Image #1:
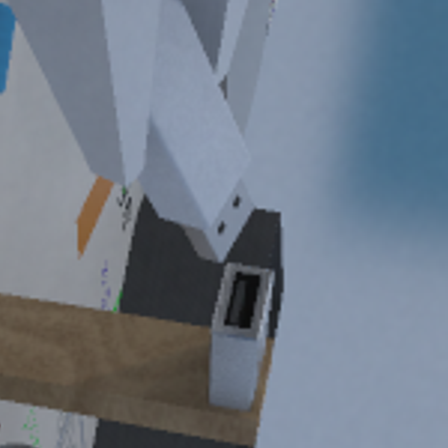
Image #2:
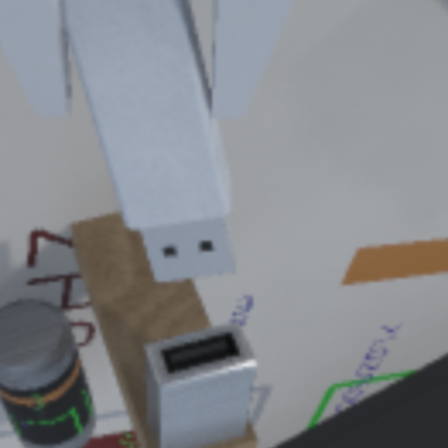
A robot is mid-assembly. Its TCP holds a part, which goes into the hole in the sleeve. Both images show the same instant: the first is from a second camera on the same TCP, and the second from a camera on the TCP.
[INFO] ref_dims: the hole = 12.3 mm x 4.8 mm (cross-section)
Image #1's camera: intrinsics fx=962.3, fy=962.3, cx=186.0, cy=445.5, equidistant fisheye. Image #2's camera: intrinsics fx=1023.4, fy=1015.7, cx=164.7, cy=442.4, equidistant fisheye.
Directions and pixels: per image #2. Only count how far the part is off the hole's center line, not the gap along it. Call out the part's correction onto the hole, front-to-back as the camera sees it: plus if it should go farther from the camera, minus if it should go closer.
-3.2 mm

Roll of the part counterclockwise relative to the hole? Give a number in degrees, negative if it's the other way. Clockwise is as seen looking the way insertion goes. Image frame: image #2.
-18.5

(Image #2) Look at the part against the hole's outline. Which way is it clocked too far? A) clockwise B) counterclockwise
A

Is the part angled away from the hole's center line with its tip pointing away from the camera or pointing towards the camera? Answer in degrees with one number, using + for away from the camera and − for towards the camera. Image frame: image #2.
-13.3

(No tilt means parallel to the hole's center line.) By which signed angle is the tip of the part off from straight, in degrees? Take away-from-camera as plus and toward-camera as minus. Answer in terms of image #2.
-13.3°

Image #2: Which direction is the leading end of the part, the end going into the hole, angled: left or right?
right
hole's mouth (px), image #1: [242, 299]
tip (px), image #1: [227, 231]
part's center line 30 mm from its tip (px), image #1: [167, 112]
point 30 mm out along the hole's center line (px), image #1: [251, 184]
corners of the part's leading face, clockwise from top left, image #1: [232, 200], [255, 206], [221, 264], [198, 257]
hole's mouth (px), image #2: [200, 352]
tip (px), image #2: [196, 269]
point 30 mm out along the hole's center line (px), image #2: [206, 234]
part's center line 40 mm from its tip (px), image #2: [133, 31]
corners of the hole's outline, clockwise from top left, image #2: [159, 350], [231, 331], [241, 355], [168, 374]
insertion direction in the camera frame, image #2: [0.00, 0.47, 0.88]
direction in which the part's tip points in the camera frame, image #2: [0.21, 0.65, 0.73]
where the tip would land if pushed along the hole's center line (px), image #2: [193, 335]
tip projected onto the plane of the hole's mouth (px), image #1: [223, 296]
